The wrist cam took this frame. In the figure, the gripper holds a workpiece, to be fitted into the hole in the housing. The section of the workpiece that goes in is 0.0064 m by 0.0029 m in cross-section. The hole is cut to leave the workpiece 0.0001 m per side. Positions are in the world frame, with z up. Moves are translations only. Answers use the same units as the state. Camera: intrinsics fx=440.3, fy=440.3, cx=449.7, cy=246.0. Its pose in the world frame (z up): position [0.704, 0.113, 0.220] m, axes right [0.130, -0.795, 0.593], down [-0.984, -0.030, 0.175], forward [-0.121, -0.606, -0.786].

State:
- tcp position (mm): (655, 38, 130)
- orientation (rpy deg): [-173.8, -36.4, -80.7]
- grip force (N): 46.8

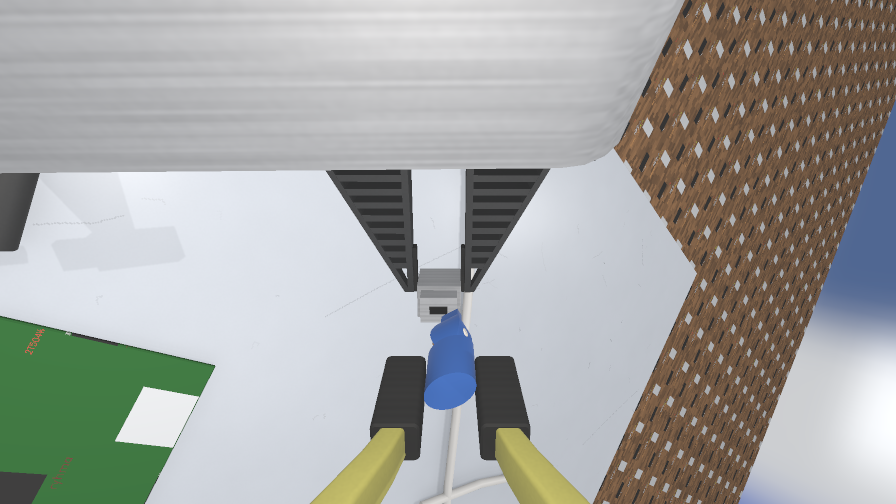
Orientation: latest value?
[-173.8, -36.4, -80.7]
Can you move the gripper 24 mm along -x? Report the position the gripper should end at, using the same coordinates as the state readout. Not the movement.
(631, 38, 130)
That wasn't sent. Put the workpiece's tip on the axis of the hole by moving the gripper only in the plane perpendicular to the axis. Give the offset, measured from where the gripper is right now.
(-2, 3, -3)
